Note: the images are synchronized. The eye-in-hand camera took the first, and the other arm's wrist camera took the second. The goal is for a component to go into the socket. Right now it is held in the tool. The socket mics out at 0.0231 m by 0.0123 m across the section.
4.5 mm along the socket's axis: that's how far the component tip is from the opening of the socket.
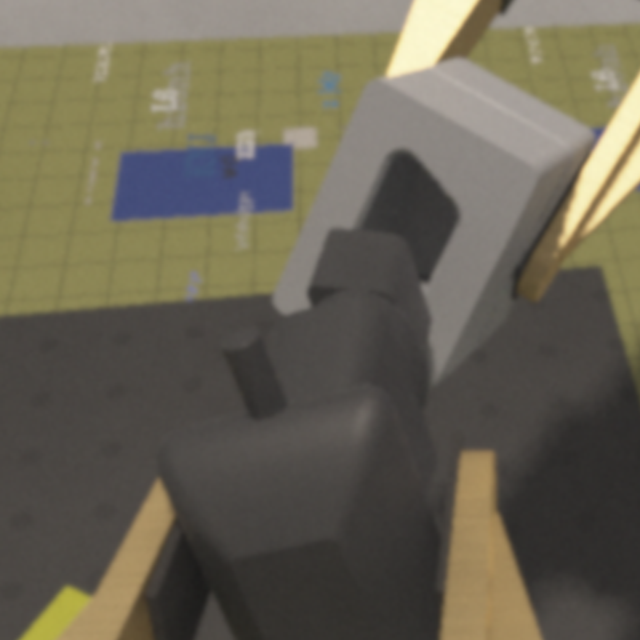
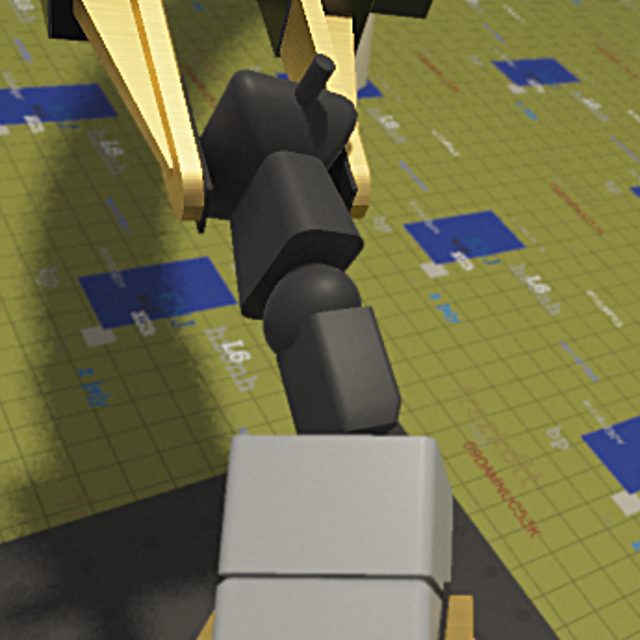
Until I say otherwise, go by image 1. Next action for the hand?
Swing the component's rear end 15 deg left and 12 deg up in the image, pivoting on its tip. Twist it 39 deg clockwise, as seen from its rear end. Move the component 4 mm up in the image. Then guide it straight in.

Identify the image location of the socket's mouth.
(399, 240)

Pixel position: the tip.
(386, 278)

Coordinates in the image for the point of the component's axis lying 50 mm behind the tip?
(333, 501)

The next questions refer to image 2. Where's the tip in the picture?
(350, 447)

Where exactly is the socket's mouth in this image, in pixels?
(355, 469)

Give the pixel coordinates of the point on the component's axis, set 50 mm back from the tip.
(274, 189)

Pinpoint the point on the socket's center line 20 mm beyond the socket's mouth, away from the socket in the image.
(362, 345)

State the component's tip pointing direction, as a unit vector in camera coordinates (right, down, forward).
[0.32, 0.89, -0.32]

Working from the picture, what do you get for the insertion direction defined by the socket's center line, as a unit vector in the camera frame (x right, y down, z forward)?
[-0.01, 0.96, -0.26]

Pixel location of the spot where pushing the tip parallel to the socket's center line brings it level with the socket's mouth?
(349, 475)

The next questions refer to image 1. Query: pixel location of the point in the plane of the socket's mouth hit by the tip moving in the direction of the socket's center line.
(399, 270)

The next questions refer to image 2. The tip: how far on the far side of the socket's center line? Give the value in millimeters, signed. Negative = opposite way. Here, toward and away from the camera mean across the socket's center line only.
4
